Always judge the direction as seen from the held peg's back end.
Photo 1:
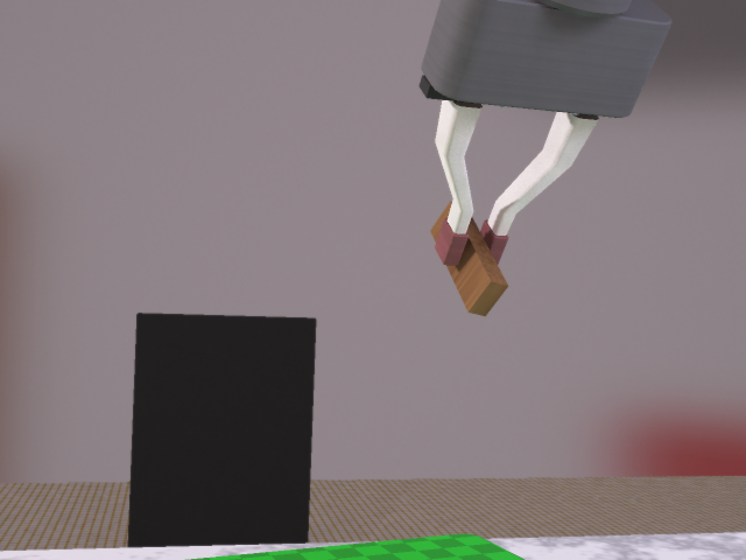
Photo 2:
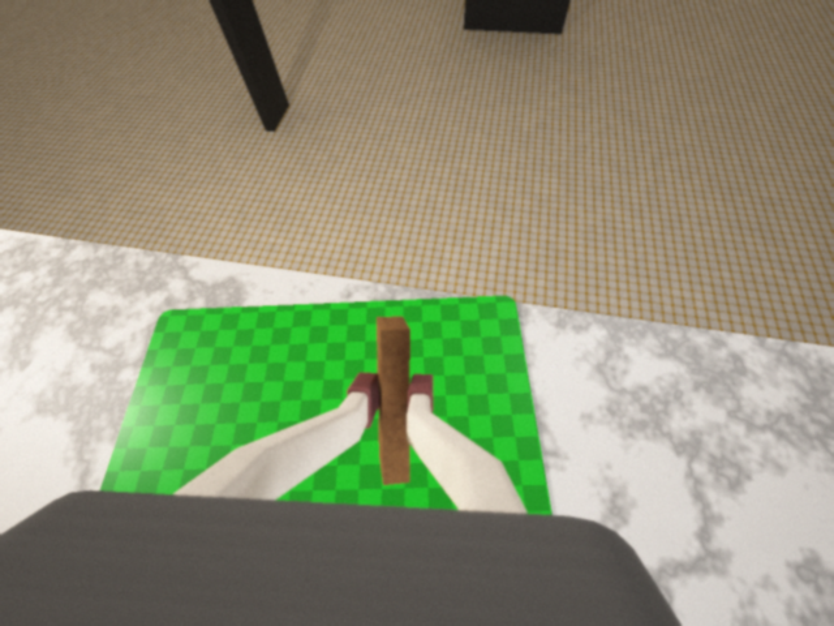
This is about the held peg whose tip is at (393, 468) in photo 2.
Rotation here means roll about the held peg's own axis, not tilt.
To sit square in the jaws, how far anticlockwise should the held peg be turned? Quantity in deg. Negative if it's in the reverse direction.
-14
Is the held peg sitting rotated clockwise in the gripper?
No
